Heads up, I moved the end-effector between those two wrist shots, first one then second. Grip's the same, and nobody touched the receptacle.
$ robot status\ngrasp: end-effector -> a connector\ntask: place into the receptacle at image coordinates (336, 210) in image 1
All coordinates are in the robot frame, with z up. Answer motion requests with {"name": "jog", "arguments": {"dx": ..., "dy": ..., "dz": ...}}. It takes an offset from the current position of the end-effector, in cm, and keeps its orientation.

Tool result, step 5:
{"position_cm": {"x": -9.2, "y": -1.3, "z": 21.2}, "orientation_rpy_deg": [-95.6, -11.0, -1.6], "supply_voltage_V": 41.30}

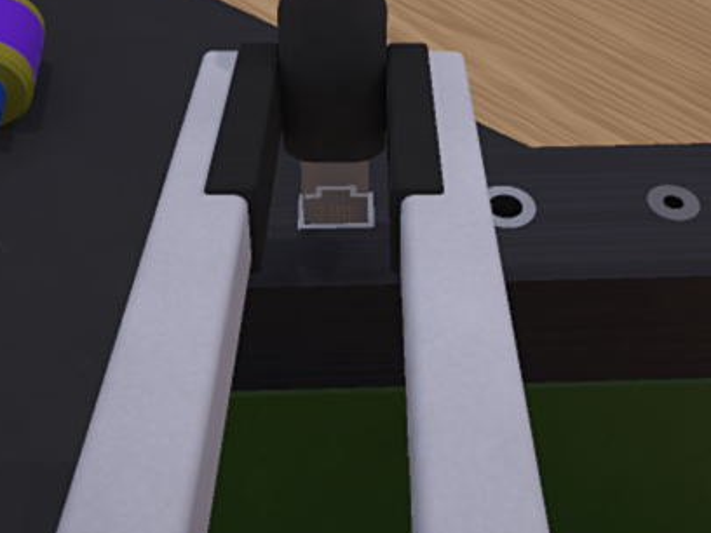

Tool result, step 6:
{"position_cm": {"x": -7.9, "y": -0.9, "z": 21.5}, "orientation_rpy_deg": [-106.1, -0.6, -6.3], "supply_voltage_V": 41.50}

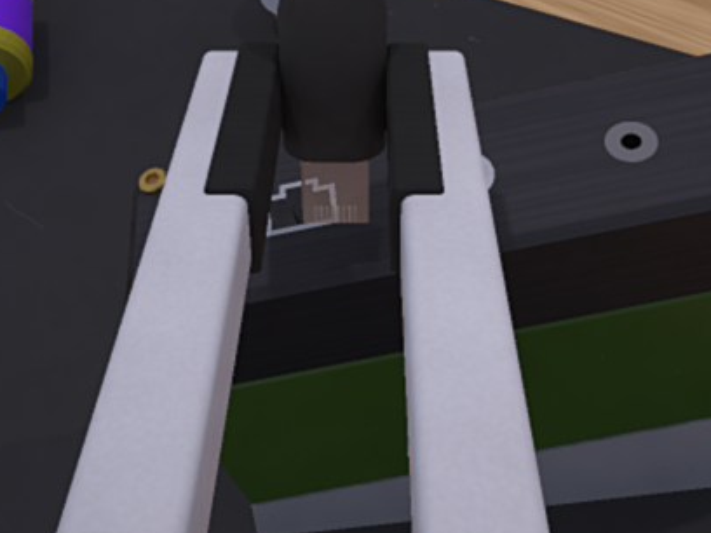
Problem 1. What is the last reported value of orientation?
[-106.1, -0.6, -6.3]
